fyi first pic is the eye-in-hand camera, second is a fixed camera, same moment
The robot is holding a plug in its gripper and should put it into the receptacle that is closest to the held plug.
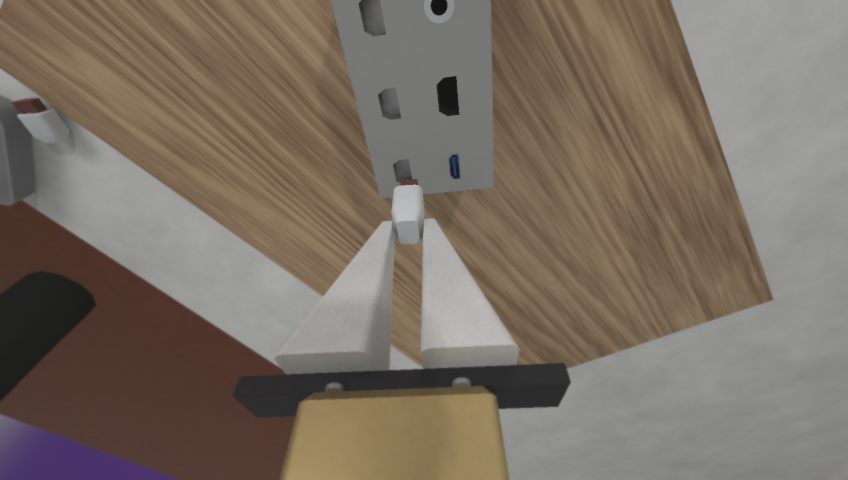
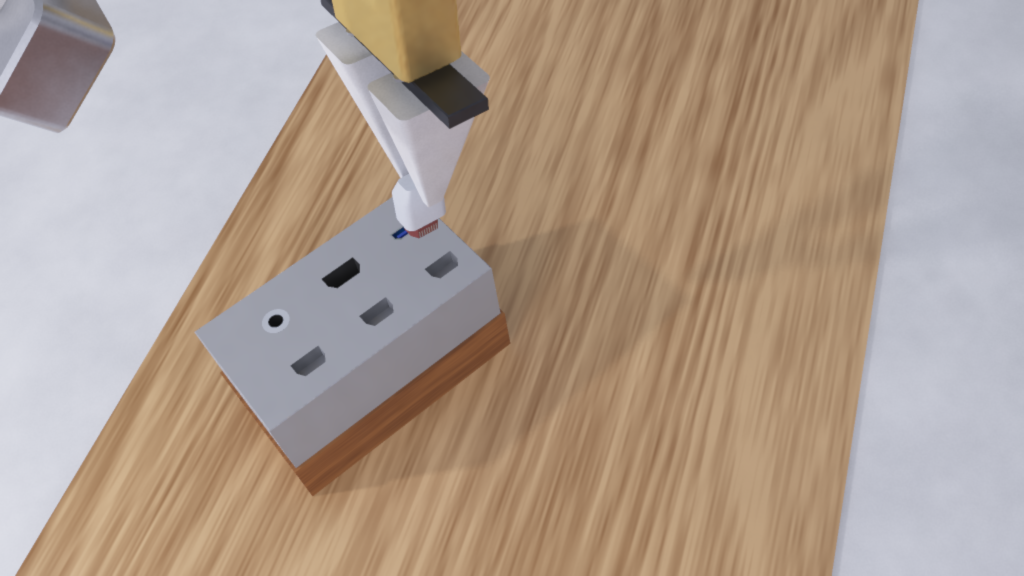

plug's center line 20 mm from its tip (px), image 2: x=418, y=196
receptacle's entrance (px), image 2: x=443, y=265
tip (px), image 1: x=410, y=191
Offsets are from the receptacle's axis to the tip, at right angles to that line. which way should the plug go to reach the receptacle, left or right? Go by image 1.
left
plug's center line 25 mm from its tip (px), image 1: x=408, y=225
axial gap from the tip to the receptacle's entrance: 24.0 mm
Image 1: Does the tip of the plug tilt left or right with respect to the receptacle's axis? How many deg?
left, 5°
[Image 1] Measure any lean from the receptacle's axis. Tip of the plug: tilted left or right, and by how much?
Left by 5°
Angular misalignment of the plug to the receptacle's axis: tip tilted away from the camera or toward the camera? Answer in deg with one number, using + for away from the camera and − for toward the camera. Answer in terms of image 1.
-5
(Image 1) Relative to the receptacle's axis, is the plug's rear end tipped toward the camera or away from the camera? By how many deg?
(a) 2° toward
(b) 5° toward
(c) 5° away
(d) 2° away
c
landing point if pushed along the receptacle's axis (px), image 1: x=413, y=168
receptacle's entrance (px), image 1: x=402, y=172
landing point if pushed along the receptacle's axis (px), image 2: x=432, y=259
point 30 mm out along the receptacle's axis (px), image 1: x=396, y=201
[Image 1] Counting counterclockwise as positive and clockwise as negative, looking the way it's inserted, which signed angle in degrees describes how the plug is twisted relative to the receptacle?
-4°
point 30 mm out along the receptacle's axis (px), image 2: x=432, y=226
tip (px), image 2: x=423, y=228
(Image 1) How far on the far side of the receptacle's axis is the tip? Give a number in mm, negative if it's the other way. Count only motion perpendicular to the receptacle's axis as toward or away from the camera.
-3.5
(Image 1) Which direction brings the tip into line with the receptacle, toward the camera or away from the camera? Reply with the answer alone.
away
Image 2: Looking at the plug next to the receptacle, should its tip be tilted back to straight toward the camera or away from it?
Its tip should be tilted back away from the camera.
